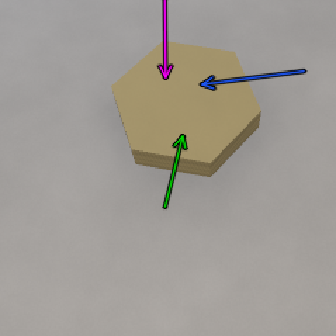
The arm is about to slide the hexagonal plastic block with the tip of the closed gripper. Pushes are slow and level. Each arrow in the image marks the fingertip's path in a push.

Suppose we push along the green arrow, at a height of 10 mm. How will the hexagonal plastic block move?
It slides along with almost no turn.
